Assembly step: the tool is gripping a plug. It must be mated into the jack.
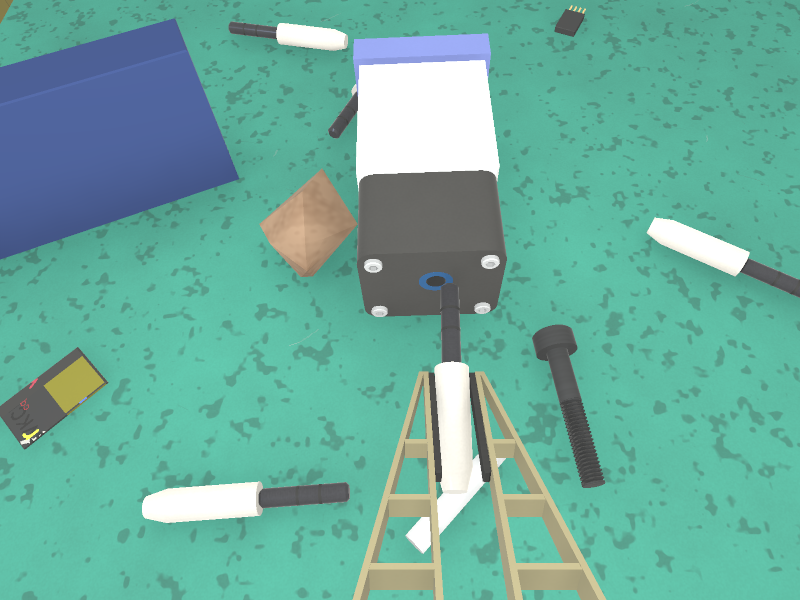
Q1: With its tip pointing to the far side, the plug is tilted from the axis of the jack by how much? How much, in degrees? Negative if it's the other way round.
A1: -2
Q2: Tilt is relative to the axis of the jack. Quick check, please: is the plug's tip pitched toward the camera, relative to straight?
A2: Yes
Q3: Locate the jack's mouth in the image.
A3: (435, 281)
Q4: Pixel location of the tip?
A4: (449, 286)
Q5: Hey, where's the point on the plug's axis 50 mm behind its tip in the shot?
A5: (453, 430)
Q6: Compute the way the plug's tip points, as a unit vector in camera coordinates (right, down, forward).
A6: [0.02, -0.88, 0.47]
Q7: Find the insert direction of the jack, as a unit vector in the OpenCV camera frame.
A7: [-0.02, -0.86, 0.51]
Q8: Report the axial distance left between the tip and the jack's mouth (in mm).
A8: 2.1 mm
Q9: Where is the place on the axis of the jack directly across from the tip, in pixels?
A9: (436, 286)
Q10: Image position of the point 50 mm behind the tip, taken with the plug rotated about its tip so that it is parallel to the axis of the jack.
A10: (459, 427)
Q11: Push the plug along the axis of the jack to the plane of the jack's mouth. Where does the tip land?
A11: (449, 280)
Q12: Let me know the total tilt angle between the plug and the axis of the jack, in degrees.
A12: 3°
